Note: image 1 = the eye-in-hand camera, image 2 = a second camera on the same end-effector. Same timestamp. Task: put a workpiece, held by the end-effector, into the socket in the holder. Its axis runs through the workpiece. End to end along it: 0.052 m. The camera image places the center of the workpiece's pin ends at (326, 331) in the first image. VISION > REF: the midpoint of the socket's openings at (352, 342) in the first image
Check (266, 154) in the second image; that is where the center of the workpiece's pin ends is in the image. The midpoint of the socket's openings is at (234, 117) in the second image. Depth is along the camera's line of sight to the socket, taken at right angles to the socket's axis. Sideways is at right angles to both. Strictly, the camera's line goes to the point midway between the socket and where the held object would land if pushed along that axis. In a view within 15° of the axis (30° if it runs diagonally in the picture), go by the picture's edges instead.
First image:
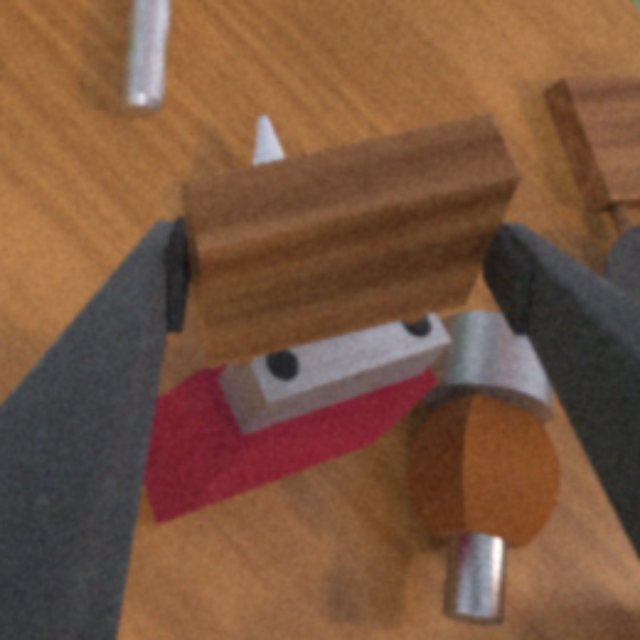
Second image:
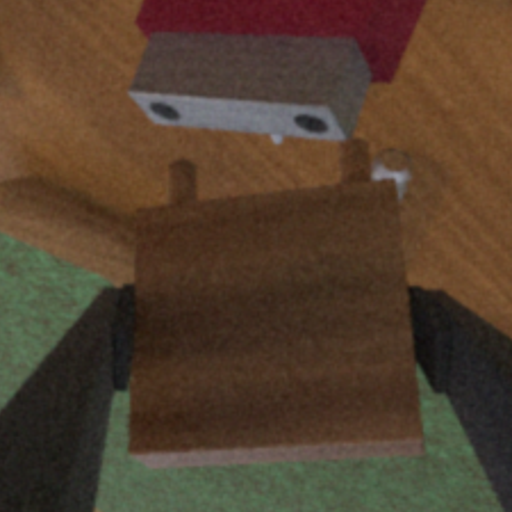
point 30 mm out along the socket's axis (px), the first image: (427, 254)
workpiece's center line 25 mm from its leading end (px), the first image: (336, 267)
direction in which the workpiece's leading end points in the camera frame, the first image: [0.00, 0.54, 0.84]
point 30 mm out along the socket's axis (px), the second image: (179, 270)
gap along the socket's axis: 6 mm
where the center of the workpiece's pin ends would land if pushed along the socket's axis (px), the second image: (276, 124)
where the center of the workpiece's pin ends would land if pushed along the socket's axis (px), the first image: (313, 347)

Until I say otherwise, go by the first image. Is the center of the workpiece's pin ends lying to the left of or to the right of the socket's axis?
left

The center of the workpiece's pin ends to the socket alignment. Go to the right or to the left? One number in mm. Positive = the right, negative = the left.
+5

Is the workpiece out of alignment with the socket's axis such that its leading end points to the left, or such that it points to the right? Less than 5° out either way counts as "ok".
right

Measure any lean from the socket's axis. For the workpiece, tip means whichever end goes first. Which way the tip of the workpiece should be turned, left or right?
It should be turned to the left.

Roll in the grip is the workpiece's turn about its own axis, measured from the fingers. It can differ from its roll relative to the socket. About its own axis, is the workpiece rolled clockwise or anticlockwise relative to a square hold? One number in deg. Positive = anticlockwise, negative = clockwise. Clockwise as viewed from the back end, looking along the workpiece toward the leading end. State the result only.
+15

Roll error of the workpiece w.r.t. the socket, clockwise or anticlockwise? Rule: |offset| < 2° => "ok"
clockwise

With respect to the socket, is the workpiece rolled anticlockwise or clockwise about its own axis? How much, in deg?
clockwise, 10°

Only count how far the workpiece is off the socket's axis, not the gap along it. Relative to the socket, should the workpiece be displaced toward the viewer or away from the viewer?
Away from the viewer

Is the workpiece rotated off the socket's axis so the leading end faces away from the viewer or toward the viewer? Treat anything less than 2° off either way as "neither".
away

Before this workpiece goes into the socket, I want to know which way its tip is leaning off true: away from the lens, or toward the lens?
Away from the lens

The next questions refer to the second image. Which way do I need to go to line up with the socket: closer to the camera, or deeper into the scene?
Deeper into the scene.
